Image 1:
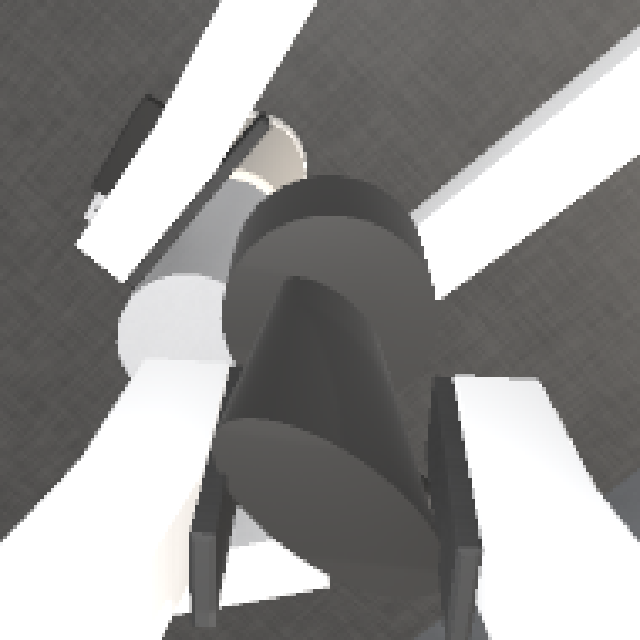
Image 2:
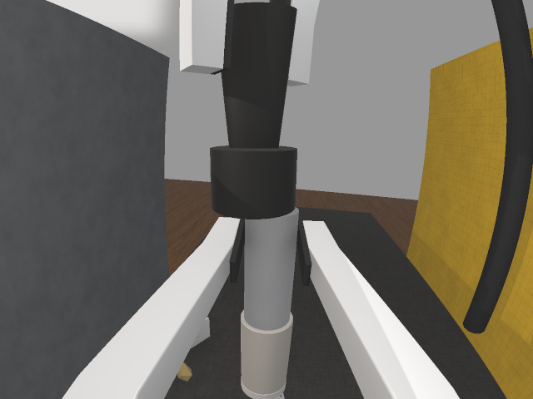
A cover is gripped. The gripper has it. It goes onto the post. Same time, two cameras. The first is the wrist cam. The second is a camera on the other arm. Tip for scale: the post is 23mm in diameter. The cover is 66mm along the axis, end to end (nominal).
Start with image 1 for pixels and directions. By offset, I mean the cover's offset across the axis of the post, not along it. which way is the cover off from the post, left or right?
right
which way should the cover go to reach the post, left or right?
left
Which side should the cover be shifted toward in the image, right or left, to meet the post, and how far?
Left, 17.9 mm
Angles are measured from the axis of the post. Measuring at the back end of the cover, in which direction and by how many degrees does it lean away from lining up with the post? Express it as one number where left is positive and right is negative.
-2°
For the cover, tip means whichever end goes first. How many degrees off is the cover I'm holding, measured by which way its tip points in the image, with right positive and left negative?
-2°
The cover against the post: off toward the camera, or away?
toward the camera
